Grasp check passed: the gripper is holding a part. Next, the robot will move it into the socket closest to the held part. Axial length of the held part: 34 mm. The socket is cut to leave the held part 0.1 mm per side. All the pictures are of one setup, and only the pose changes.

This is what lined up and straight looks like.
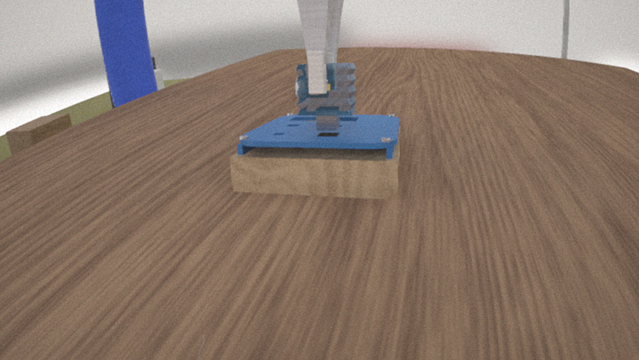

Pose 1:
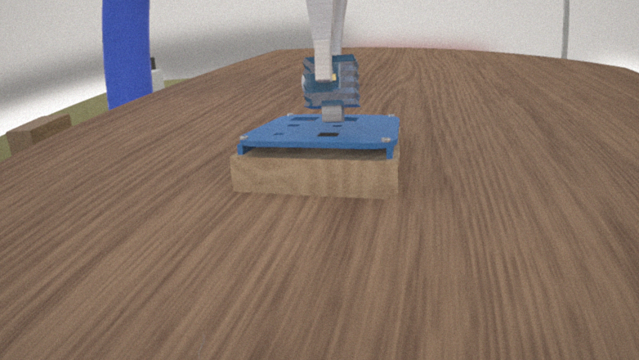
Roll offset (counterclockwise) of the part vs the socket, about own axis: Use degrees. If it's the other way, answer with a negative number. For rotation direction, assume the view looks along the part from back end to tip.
1
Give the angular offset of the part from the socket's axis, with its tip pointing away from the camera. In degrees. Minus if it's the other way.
-12
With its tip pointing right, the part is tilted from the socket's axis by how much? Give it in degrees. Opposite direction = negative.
0
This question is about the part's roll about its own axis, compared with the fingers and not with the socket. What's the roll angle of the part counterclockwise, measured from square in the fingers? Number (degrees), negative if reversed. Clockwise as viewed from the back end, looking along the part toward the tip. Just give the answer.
0
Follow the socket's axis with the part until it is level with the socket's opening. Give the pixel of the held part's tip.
[333, 133]
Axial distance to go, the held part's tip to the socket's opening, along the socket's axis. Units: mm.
5.9 mm

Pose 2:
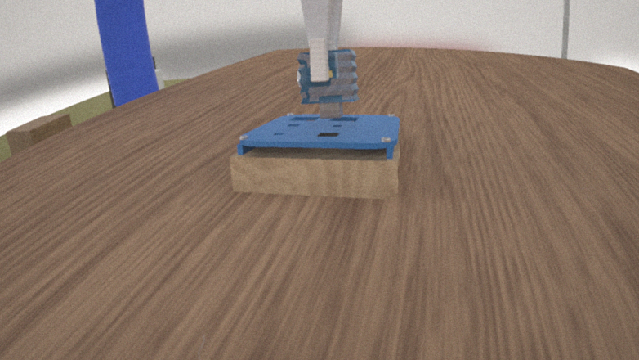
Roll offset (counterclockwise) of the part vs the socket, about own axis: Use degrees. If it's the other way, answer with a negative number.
0
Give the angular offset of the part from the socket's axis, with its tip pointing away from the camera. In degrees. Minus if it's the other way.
-3
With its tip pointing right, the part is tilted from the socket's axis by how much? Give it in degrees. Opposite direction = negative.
3
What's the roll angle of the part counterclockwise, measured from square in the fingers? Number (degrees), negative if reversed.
0
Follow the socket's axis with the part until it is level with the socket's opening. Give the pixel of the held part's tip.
[332, 134]
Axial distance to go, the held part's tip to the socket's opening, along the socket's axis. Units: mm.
9.0 mm
